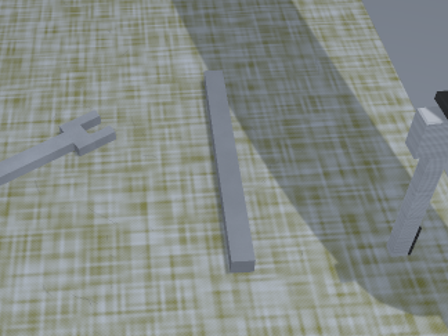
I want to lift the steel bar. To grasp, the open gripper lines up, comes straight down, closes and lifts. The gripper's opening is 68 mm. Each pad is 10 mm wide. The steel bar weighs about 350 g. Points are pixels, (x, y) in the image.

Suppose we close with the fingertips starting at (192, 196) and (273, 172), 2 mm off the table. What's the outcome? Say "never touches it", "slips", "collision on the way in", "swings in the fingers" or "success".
swings in the fingers
